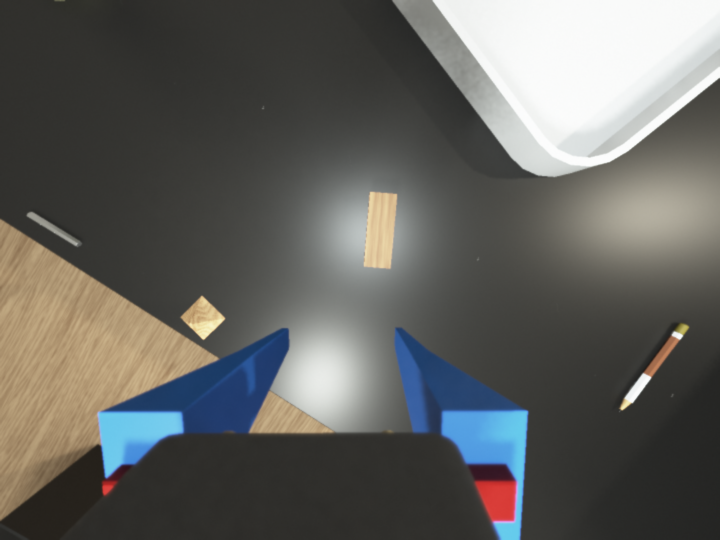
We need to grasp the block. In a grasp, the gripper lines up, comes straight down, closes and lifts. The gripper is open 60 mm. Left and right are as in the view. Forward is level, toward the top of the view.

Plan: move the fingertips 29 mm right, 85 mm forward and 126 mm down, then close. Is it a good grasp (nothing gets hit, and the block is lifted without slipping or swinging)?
Yes
